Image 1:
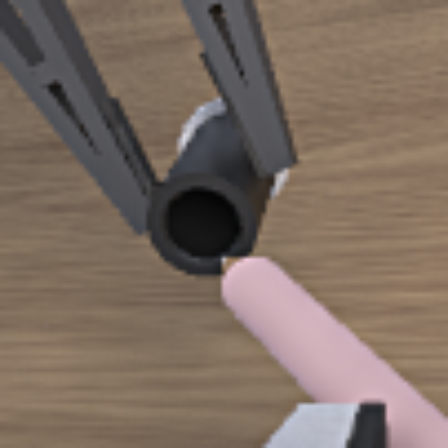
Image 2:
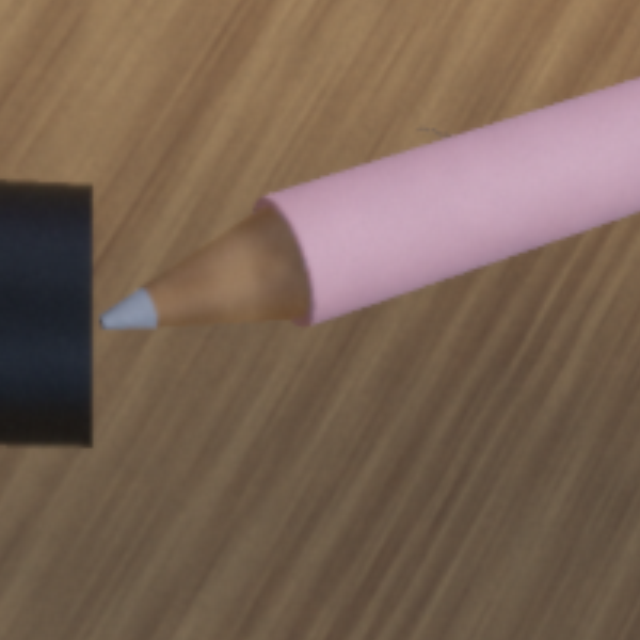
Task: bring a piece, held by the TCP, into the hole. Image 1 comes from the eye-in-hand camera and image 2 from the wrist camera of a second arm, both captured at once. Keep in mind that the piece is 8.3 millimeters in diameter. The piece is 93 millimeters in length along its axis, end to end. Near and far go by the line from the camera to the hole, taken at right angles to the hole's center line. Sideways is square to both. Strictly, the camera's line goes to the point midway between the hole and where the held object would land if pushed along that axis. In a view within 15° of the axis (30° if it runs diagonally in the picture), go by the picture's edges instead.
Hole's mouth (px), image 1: (202,226)
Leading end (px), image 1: (224,259)
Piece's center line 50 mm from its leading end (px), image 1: (369,401)
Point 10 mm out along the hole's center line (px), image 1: (191,249)
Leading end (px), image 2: (101,323)
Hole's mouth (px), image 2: (92,317)
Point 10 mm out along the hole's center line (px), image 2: (269,323)
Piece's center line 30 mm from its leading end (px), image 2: (532,180)
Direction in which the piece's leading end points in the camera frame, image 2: [-0.85, 0.37, -0.38]
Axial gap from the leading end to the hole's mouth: 0.5 mm
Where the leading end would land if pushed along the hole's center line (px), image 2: (92,322)
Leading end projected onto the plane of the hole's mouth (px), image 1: (224,257)
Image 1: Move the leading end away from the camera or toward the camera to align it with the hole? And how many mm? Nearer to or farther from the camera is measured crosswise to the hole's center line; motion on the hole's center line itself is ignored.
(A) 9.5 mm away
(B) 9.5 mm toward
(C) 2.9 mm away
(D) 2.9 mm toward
D
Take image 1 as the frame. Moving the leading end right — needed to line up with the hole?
No
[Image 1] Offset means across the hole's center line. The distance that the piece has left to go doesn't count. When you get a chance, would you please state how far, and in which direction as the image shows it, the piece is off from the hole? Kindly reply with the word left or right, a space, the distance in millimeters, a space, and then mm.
right 4.4 mm
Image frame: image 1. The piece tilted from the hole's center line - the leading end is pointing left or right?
Left
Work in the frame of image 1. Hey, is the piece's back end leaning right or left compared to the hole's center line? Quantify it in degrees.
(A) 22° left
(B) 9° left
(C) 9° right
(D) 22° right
D
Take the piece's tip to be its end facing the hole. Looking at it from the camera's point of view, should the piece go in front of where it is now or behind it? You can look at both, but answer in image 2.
front
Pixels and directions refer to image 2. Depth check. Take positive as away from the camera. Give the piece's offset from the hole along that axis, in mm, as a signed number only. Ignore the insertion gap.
+5.2
